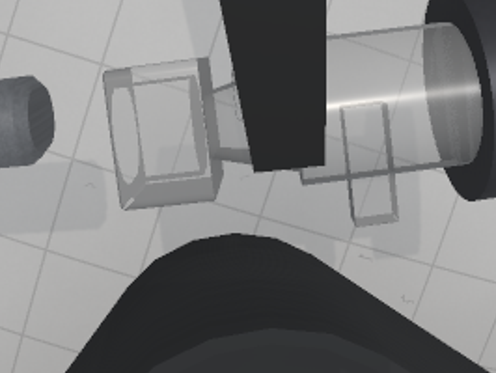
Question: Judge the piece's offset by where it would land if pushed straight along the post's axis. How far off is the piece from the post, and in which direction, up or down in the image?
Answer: 3.2 mm down

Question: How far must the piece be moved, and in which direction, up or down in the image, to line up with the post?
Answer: 3.2 mm up

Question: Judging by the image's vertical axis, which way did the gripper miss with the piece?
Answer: Down
